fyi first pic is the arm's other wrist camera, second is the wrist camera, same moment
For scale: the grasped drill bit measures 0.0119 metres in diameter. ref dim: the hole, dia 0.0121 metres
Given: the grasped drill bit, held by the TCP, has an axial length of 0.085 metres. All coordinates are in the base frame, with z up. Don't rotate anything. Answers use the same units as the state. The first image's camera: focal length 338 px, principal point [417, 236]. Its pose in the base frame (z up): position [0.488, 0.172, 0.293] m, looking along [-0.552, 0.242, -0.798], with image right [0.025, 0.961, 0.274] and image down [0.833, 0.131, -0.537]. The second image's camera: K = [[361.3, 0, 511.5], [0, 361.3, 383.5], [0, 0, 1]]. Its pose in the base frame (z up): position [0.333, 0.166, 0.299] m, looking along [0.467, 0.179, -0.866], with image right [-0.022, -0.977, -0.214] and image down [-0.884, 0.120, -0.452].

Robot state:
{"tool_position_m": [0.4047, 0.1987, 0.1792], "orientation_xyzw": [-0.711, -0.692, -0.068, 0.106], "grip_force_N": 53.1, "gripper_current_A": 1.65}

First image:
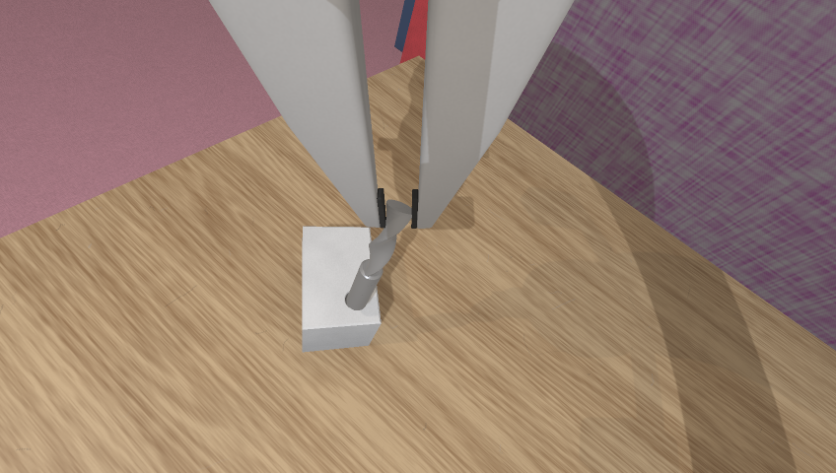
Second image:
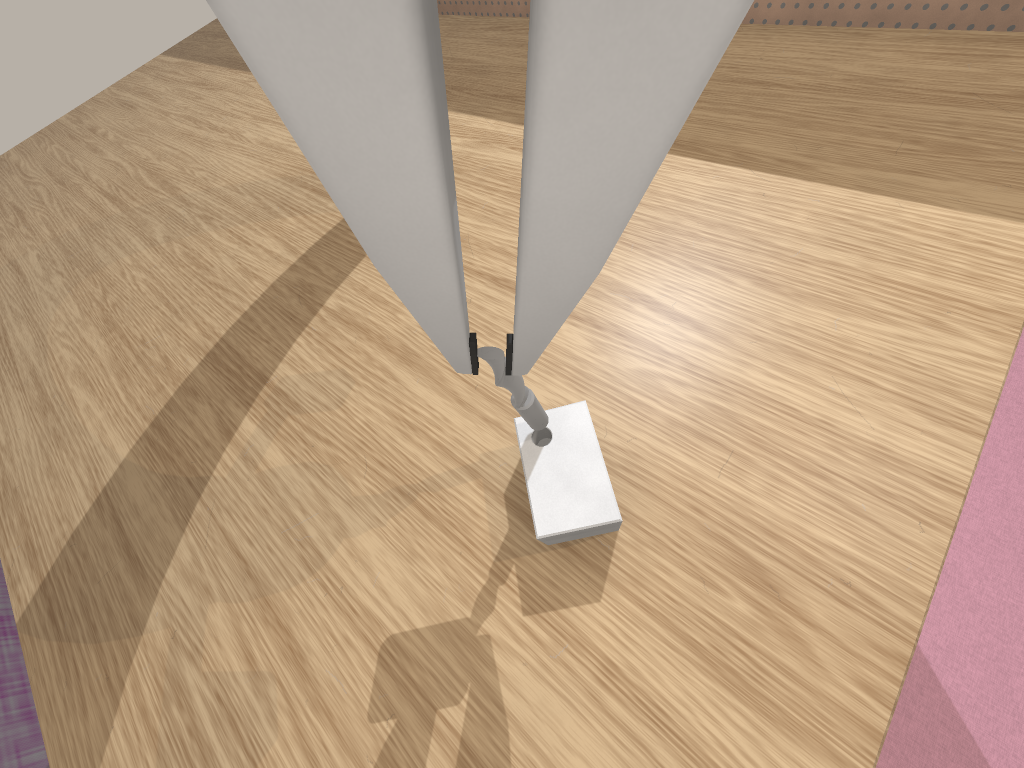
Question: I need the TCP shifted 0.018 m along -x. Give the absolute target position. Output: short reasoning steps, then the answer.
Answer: Now at [0.4047, 0.1987, 0.1792]
Move by [-0.0180, 0.0000, 0.0000]
x: 0.4047 - 0.0180 = 0.3867
y: 0.1987 + 0.0000 = 0.1987
z: 0.1792 + 0.0000 = 0.1792
Final answer: [0.3867, 0.1987, 0.1792]

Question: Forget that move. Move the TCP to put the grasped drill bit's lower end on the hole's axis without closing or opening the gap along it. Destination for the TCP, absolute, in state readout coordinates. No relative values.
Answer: [0.3988, 0.1989, 0.1792]
